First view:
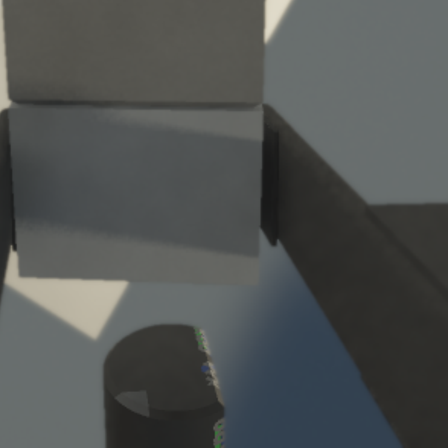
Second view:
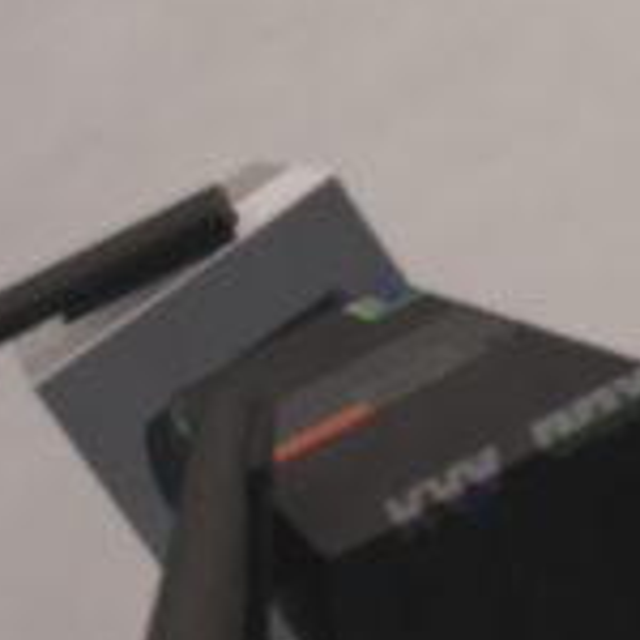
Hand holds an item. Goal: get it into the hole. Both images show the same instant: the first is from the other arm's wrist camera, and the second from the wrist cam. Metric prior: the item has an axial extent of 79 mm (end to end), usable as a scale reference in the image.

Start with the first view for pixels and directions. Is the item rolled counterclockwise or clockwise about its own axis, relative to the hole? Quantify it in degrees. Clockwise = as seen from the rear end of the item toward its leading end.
clockwise, 8.6 degrees
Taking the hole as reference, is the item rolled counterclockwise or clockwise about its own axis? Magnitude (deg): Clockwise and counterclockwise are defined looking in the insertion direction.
clockwise, 8.6 degrees
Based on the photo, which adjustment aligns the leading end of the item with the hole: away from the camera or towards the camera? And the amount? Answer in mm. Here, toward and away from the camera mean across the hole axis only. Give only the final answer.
towards, 1.1 mm
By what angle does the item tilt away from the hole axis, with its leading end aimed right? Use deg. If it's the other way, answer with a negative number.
-0.4
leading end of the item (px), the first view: (173, 364)
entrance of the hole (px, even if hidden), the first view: (142, 221)
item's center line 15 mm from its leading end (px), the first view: (174, 433)
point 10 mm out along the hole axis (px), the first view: (143, 273)
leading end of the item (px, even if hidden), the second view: (319, 410)
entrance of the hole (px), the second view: (289, 425)
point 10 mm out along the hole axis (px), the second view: (305, 438)
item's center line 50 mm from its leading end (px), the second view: (436, 495)
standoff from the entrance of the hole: 29.3 mm
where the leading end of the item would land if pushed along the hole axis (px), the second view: (271, 376)
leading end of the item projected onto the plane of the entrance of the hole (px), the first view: (173, 218)
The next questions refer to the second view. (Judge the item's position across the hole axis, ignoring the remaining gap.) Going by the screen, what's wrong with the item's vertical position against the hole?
It's high
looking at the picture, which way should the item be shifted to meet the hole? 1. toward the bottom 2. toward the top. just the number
1
